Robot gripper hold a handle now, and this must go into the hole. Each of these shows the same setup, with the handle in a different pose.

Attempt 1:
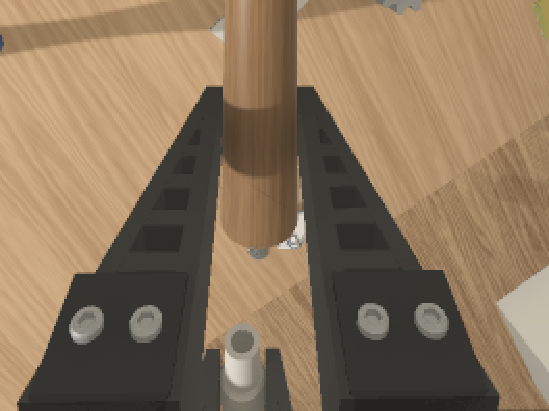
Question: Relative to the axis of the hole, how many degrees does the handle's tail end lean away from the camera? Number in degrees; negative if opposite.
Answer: 2.1
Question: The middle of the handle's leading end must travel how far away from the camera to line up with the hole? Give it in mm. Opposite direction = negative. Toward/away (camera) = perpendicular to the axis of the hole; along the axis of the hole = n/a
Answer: -4.2
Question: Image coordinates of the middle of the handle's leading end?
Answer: (259, 251)
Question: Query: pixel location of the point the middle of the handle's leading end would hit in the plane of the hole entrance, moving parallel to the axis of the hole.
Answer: (259, 325)

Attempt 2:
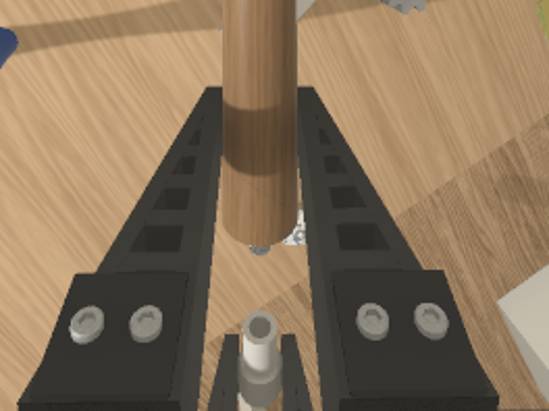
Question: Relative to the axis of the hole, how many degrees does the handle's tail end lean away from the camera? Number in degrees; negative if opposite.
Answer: 0.0
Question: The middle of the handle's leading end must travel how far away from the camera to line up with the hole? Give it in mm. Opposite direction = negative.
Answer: 0.0
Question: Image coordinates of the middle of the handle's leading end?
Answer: (259, 247)
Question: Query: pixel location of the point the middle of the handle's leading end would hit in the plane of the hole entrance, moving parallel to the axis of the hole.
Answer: (260, 326)

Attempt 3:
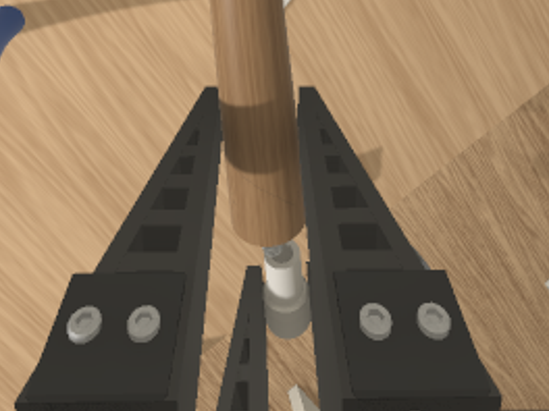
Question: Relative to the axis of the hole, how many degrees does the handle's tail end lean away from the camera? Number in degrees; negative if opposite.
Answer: 0.0
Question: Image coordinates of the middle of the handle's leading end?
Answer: (272, 247)
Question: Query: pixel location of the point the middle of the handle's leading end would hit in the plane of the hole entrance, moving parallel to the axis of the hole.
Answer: (273, 253)

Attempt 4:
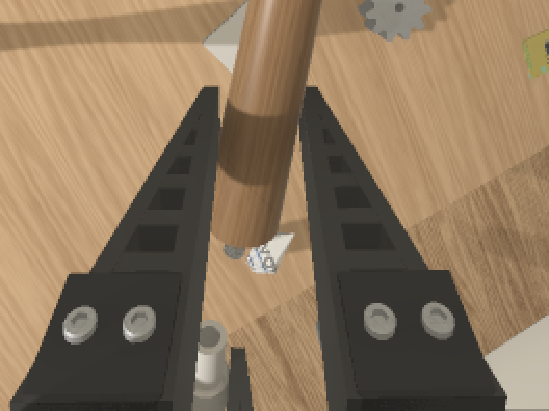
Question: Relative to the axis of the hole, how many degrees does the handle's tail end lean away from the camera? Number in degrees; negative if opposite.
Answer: -0.5
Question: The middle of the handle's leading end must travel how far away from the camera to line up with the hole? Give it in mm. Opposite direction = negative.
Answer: 0.4
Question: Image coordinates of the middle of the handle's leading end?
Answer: (234, 251)
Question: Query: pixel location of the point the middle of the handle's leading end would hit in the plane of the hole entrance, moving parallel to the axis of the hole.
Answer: (227, 338)

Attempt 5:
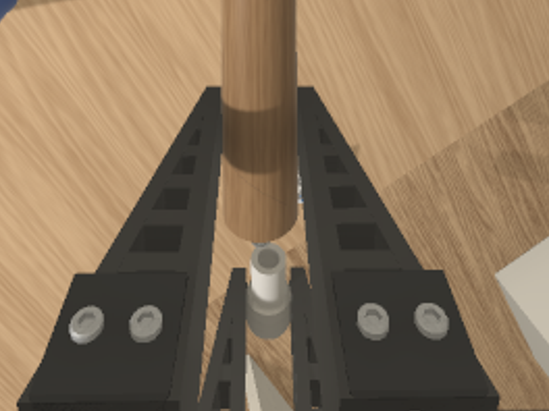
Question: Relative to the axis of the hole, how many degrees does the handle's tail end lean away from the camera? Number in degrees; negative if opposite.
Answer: -2.1
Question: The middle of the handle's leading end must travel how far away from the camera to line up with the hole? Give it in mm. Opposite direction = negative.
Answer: -0.2
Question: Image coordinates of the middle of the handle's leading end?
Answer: (260, 239)
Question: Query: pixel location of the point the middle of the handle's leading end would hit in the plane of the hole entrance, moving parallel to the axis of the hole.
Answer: (260, 257)

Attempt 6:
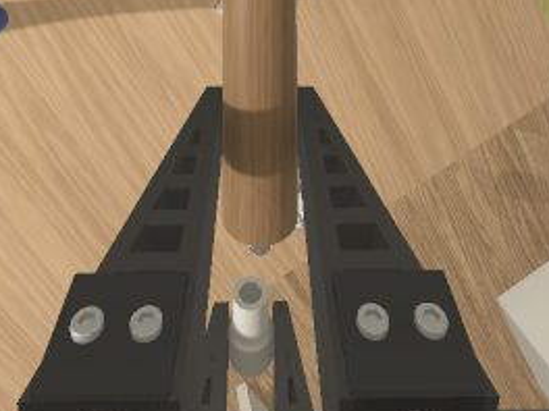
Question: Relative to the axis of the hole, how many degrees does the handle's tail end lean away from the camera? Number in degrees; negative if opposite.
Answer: 0.0
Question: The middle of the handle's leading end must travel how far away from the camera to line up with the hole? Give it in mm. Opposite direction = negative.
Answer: -1.7
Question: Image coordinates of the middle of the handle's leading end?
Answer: (259, 247)
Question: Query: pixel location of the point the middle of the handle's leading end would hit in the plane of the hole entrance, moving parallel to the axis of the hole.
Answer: (259, 286)

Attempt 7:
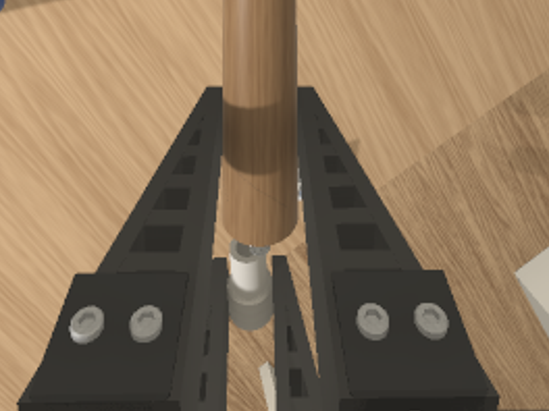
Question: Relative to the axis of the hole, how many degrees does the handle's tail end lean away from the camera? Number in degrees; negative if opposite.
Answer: 0.9
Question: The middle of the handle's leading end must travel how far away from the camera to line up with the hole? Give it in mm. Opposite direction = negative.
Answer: 0.9
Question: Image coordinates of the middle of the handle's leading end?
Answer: (259, 247)
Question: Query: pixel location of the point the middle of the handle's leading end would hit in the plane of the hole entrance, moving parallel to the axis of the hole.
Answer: (260, 248)
